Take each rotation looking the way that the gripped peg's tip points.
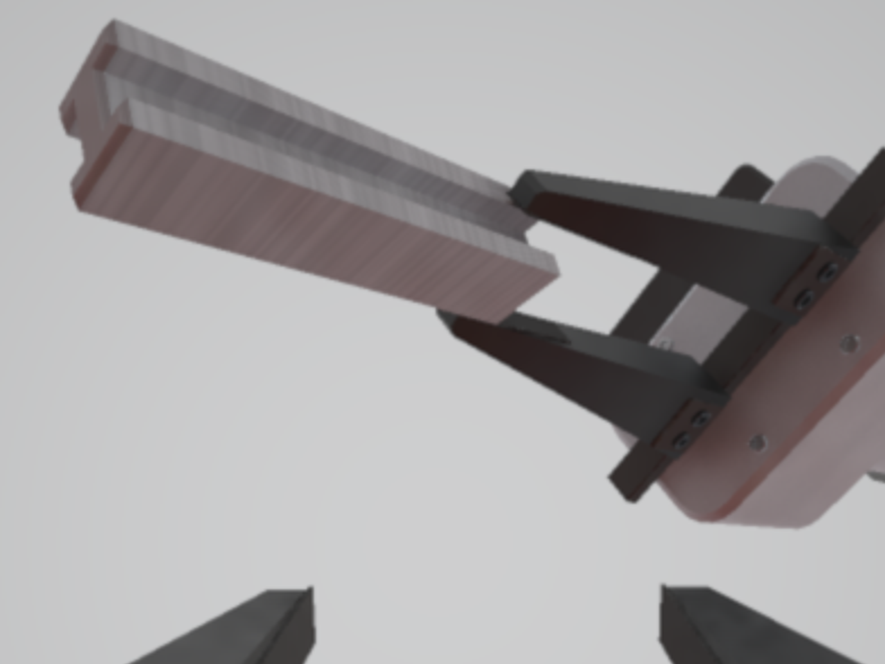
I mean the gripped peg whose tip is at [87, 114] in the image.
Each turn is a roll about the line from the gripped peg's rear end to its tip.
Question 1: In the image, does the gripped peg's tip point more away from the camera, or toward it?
Toward
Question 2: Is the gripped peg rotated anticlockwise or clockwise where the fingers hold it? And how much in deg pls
Anticlockwise, 22°
